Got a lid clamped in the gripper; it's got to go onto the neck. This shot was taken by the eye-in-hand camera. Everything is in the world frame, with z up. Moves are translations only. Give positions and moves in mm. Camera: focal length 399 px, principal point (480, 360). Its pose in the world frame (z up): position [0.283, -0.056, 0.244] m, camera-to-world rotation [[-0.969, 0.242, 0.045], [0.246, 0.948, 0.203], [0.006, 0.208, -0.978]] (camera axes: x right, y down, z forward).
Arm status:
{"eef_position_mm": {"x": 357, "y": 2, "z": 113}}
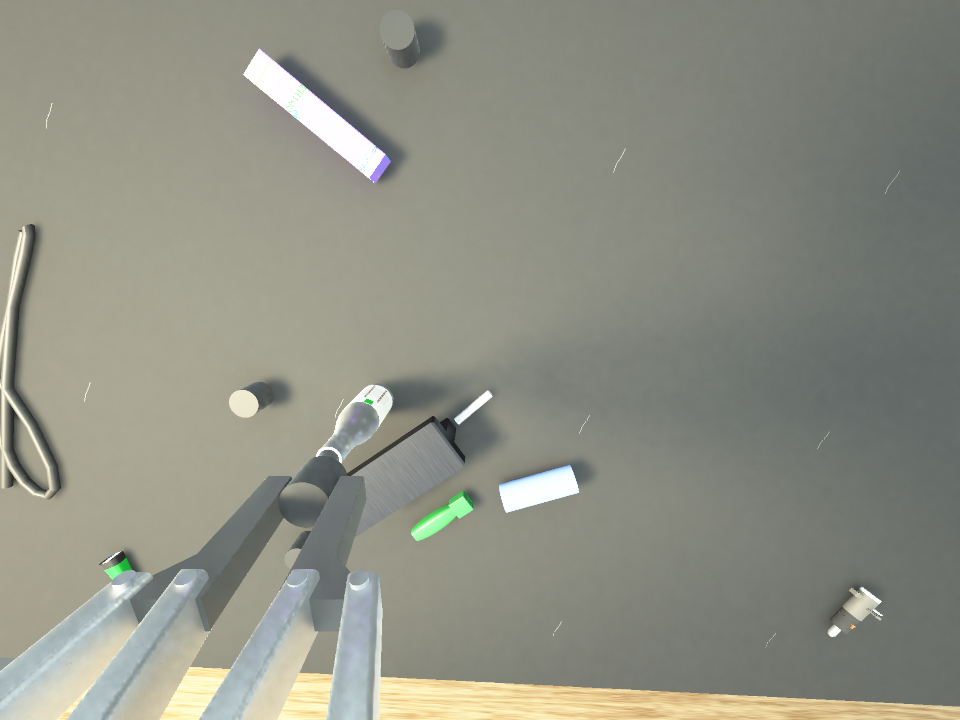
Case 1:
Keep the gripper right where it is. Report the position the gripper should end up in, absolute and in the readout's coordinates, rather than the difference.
{"x": 357, "y": 2, "z": 113}

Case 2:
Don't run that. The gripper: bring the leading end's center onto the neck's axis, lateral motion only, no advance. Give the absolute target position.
{"x": 364, "y": 4, "z": 113}
